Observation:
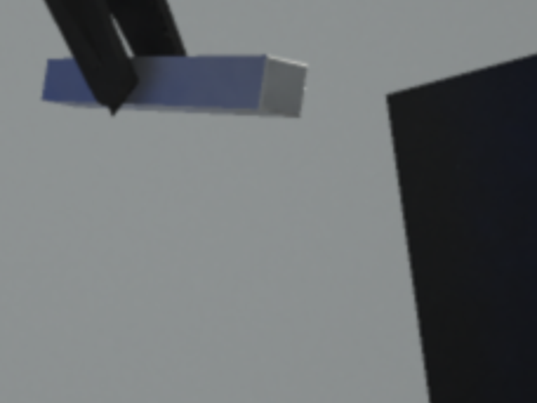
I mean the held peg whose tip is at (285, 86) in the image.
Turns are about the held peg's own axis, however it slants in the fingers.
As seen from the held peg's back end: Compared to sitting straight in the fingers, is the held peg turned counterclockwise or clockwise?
counterclockwise
